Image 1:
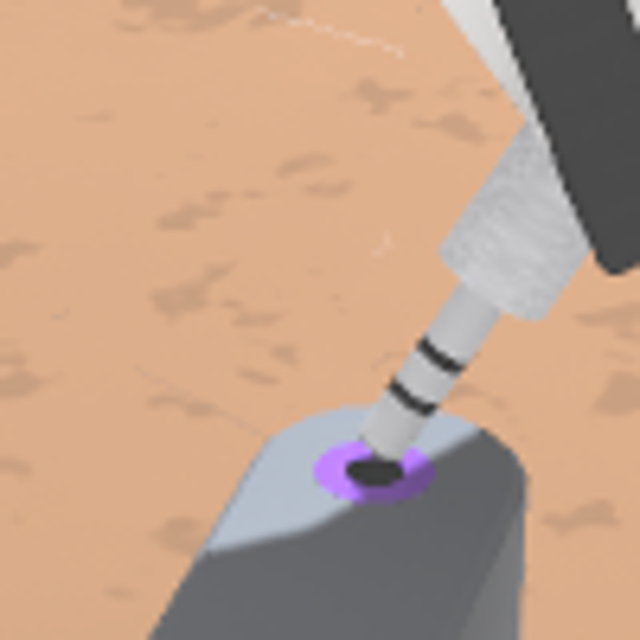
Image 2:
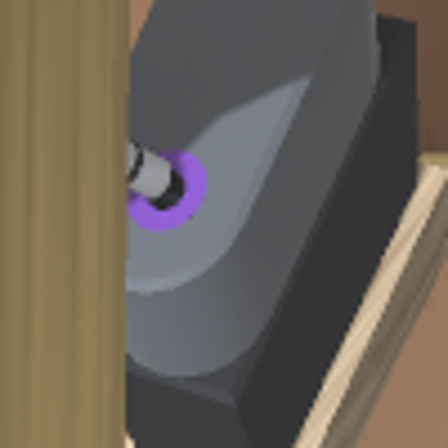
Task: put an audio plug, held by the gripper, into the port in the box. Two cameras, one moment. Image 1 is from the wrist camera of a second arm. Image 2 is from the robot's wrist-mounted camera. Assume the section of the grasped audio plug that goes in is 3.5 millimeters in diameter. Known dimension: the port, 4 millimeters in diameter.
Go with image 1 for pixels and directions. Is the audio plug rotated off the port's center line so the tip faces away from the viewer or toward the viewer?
Toward
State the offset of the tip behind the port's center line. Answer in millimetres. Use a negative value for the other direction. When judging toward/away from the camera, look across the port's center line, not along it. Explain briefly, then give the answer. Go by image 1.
Image 1: tip at [376, 450], port at [374, 471]
Image 2: tip at [161, 180], port at [165, 190]
Let g be the gap along the axis, d the offset away from image 1's camera, and s the offset to the right in image 1
s ≈ 0.1 mm
In image 1 it looks 1.4 mm out along the axis: 0.86 g + 0.52 d = 1.4
In image 2 it looks 1.0 mm out along the axis: 0.55 g - 0.73 d + 0.41 s = 1.0
Solving: g = 1.7 mm, d = -0.1 mm
So: -0.1
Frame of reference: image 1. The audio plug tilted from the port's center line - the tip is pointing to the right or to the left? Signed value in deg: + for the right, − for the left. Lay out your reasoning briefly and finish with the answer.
Tip at [376, 450]
20 mm back along its center line: [541, 210]
If it were straight, that would be at [382, 182]
The difference has a component of 160.6 px to the right
At about 15.45 px/mm, that's 160.6 / 15.45 = 10.4 mm
Its top leans asin(10.4 / 20) = 31° that way, so its tip points to the left
So: -31
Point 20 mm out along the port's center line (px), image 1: [380, 205]
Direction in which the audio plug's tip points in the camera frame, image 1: [-0.54, 0.77, 0.34]
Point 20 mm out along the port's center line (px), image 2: [118, 56]
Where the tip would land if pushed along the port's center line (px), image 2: [164, 190]
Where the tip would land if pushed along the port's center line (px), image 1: [376, 471]
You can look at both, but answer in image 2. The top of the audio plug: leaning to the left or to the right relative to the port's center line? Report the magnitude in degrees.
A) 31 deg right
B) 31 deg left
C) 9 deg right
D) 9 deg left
B
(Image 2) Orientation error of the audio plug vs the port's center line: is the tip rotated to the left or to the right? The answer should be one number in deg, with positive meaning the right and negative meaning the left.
31
